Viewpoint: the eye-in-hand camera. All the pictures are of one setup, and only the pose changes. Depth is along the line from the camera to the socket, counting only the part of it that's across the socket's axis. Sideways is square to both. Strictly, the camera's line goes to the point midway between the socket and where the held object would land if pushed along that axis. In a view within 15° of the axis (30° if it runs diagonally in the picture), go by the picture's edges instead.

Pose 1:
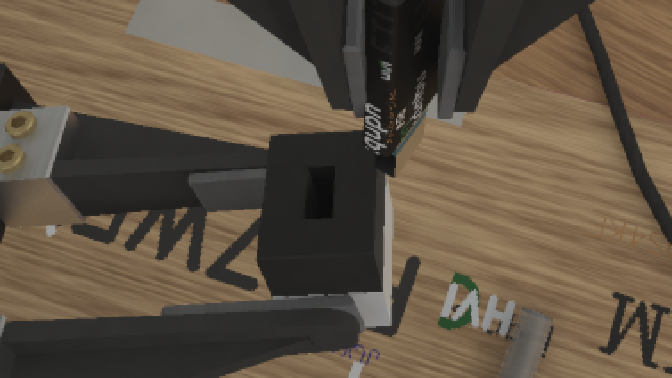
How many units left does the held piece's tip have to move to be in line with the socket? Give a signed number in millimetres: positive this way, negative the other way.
13.9

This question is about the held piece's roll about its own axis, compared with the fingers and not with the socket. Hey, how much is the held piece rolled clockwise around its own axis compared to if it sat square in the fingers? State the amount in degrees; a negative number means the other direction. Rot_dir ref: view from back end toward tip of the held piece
30

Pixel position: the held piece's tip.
(399, 158)

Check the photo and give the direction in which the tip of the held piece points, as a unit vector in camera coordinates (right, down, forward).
[-0.09, 0.60, 0.79]

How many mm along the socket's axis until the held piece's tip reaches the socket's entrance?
3.9 mm

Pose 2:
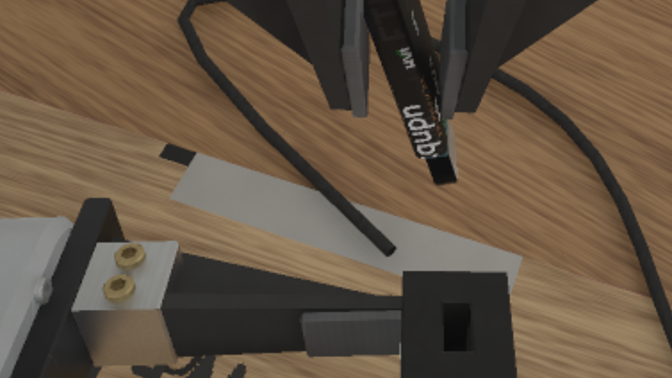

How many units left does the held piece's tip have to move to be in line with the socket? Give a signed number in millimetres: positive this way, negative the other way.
-3.6

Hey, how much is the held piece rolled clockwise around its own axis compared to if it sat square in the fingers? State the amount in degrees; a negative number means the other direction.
-1

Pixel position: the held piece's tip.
(447, 166)

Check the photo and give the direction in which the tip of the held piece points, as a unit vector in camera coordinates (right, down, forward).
[0.20, 0.67, 0.71]

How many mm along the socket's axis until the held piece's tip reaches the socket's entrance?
25.1 mm

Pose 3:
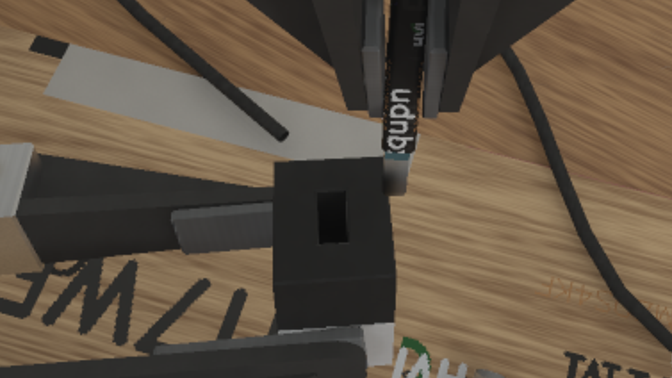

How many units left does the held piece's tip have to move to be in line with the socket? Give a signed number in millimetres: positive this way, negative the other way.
9.8

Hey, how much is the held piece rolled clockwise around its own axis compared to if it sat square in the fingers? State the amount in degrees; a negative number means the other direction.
0

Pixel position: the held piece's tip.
(394, 180)

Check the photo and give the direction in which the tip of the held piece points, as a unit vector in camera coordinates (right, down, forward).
[-0.10, 0.81, 0.58]

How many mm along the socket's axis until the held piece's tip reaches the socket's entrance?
5.3 mm

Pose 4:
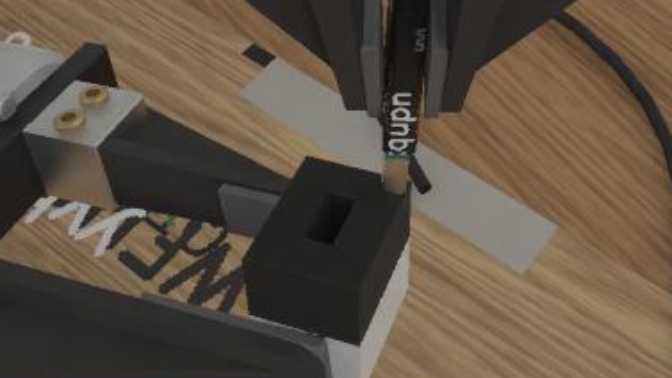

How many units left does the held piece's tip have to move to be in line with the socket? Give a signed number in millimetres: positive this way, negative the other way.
9.9

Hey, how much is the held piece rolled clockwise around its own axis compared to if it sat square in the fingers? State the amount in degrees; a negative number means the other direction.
-2

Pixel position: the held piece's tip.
(392, 177)

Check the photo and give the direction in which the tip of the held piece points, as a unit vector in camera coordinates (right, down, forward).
[-0.11, 0.78, 0.62]

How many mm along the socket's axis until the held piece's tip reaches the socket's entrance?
3.7 mm

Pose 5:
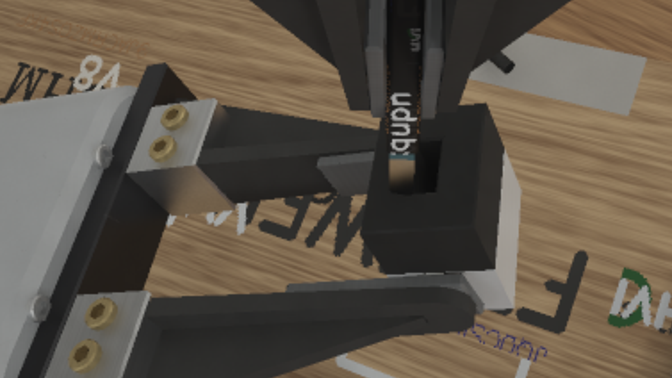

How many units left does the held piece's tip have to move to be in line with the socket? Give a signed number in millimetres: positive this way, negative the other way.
-4.1

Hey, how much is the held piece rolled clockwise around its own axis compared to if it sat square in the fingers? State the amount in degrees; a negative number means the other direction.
0

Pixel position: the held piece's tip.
(401, 177)

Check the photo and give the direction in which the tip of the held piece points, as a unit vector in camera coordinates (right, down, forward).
[-0.05, 0.78, 0.62]

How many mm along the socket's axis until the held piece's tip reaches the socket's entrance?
1.3 mm

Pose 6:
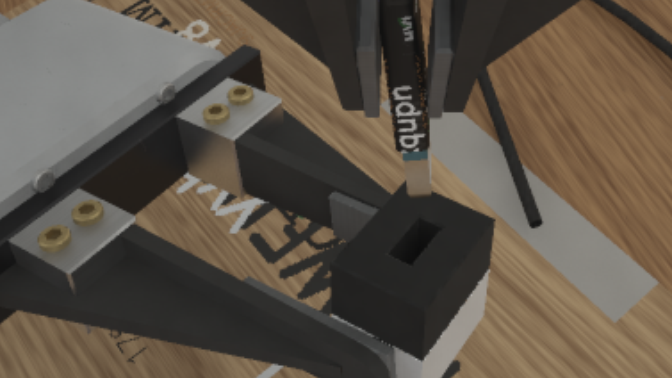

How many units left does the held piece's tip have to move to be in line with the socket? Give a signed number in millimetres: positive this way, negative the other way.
0.5

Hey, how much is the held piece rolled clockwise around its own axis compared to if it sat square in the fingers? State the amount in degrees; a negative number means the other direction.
0

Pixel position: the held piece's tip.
(421, 182)

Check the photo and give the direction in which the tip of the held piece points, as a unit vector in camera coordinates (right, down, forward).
[0.07, 0.83, 0.56]

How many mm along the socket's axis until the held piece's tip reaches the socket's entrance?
17.3 mm

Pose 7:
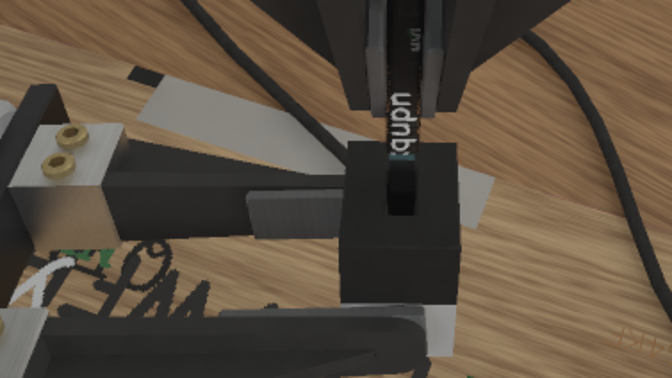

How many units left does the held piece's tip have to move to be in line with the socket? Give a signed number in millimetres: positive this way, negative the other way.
0.0

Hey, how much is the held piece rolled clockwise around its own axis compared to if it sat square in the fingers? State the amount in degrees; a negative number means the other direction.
0

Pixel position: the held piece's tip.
(401, 177)

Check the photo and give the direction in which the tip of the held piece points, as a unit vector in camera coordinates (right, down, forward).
[-0.05, 0.78, 0.62]

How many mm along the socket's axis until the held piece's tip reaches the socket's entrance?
2.9 mm

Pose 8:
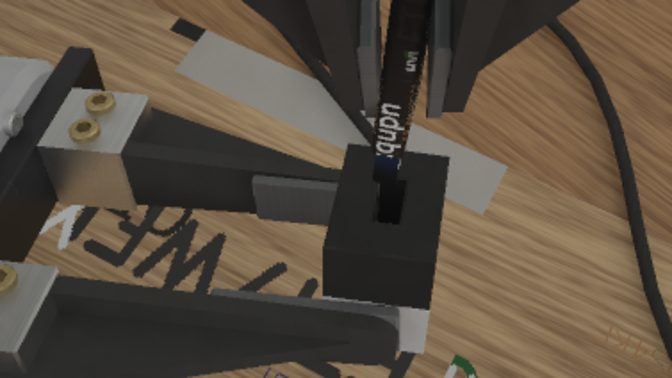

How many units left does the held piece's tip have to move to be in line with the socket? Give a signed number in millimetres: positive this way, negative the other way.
-0.7

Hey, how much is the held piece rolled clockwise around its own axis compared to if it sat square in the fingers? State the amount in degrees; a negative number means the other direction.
9

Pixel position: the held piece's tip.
(388, 165)

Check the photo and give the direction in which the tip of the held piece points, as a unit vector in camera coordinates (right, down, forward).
[-0.15, 0.67, 0.72]

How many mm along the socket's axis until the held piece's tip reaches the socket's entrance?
11.5 mm
